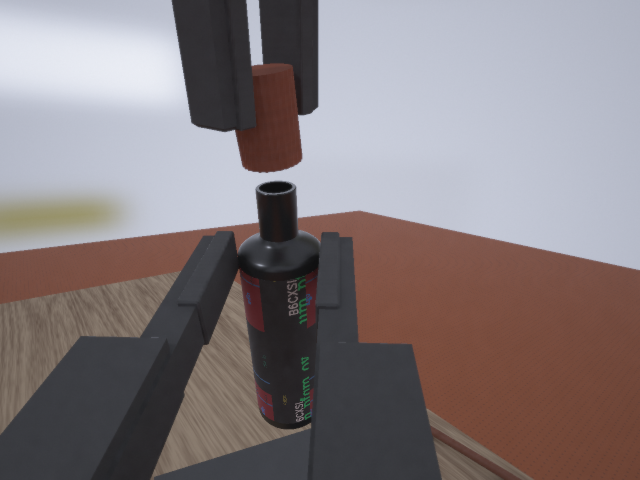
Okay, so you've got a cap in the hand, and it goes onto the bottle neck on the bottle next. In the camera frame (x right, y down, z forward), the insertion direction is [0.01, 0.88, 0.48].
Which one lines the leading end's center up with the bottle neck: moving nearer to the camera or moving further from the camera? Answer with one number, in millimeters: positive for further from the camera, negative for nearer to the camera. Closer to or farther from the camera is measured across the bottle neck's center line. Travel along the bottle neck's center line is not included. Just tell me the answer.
-2
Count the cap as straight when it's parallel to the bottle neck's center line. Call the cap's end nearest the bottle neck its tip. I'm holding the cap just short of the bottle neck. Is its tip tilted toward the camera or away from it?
Away from the camera.
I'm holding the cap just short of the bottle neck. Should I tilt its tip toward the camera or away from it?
Toward the camera.
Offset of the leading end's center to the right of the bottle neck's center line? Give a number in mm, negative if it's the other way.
0
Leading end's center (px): (272, 160)
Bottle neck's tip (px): (275, 187)
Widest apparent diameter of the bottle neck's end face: 41 px
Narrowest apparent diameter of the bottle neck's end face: 14 px
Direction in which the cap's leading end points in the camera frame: [0.08, 0.83, 0.55]
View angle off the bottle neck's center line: 70°
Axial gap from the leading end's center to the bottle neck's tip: 8 mm
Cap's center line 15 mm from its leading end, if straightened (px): (268, 111)
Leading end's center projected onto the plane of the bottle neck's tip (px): (274, 185)
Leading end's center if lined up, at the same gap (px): (274, 162)
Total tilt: 7°
